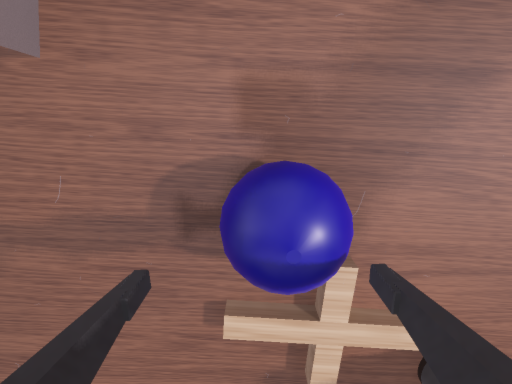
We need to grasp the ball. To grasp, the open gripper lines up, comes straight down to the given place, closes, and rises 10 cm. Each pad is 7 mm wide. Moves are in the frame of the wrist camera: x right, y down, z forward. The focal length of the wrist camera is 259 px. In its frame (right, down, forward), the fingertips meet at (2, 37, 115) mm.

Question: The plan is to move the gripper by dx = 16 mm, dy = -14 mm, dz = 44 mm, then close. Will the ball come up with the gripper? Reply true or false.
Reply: true

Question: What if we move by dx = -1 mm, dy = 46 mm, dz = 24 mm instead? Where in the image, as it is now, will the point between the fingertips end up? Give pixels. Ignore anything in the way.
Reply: (257, 347)

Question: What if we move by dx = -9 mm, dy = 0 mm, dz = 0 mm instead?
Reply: (239, 276)

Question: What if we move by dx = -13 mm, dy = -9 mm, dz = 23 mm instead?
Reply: (234, 245)

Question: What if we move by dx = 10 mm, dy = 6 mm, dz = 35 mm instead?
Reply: (275, 267)
